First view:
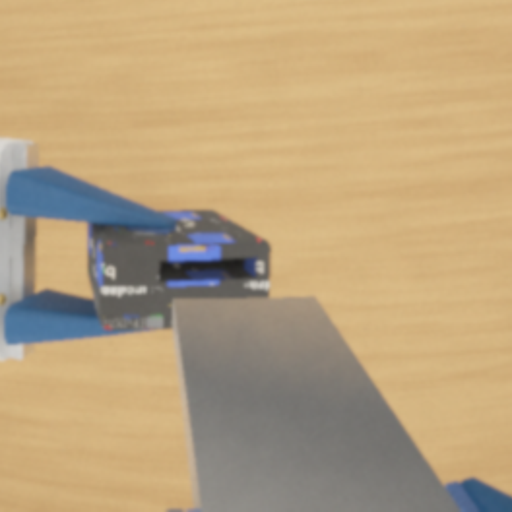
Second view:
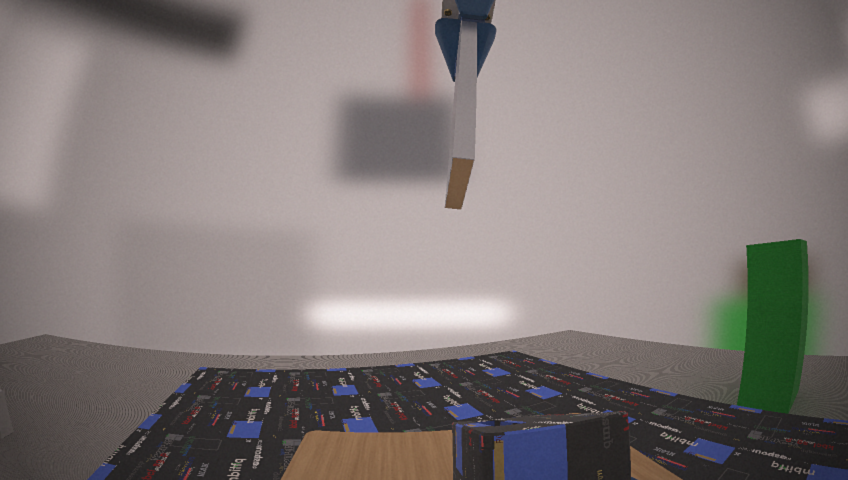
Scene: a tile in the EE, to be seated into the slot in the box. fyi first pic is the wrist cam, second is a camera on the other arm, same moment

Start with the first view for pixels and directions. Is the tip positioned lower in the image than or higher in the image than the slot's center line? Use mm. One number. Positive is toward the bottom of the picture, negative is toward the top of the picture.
-8.0

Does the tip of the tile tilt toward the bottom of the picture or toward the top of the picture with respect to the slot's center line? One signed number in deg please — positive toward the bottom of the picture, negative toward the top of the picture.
-6.5

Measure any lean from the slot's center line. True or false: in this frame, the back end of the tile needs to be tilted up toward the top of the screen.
True

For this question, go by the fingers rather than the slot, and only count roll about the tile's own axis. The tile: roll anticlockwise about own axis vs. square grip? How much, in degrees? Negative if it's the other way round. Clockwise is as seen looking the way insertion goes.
0.0
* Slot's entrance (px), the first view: x=209, y=270
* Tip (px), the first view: x=244, y=310
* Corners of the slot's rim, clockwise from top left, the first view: x=159, y=261, x=257, y=257, x=256, y=278, x=159, y=282
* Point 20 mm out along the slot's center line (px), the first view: x=224, y=285
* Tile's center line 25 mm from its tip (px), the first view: x=264, y=361
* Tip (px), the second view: x=457, y=187
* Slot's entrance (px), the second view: x=494, y=422
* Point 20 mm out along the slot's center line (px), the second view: x=490, y=353
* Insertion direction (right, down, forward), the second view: [0.01, 0.88, -0.48]
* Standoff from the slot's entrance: 70.8 mm
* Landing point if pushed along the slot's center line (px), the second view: x=471, y=426
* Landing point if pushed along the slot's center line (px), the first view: x=181, y=248

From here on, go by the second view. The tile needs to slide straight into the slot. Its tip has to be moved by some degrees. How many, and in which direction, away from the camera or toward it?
6.3 degrees, toward the camera.

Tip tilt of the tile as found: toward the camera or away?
As found, the tip is tilted 6.3° away from the camera.

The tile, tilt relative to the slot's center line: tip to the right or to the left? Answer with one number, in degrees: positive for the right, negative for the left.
-7.9

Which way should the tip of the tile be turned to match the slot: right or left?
Right

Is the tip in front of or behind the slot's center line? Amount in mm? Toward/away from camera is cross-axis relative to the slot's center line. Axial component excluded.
10.9 mm in front
